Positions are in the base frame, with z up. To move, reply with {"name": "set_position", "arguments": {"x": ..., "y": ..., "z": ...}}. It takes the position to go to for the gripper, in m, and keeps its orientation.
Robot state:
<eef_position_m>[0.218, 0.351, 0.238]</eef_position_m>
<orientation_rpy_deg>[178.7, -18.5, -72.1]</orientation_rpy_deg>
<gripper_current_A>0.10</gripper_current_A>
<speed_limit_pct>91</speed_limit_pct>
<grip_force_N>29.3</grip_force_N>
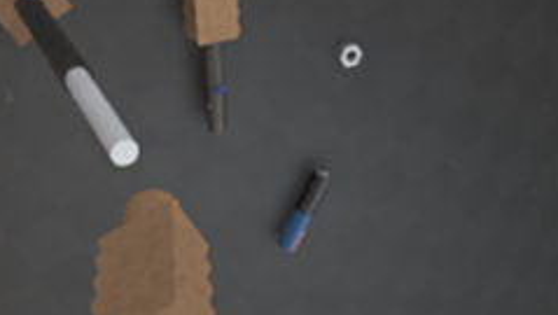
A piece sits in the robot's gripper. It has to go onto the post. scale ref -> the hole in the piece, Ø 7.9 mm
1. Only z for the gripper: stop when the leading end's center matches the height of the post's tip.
{"name": "set_position", "arguments": {"x": 0.218, "y": 0.351, "z": 0.209}}
